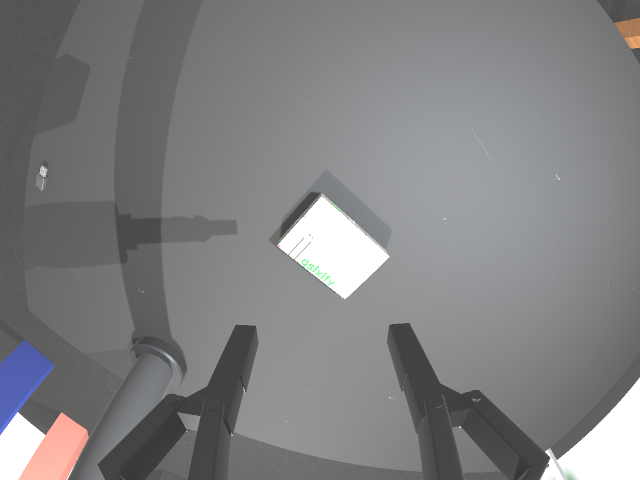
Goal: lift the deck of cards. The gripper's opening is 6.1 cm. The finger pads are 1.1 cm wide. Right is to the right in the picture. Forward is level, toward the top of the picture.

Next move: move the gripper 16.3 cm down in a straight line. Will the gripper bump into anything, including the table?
Yes
